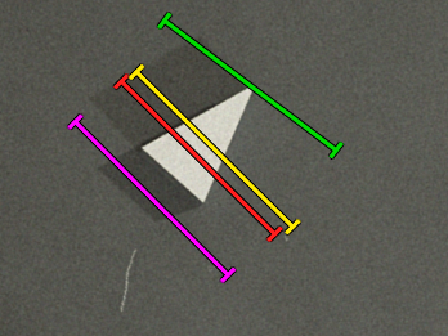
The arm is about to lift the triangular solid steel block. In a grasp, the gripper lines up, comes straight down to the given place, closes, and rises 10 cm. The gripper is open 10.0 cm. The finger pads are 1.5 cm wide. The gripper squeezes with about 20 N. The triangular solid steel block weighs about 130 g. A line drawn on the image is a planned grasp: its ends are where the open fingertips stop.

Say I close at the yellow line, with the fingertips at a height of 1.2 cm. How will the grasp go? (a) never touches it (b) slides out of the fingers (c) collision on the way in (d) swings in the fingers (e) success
e
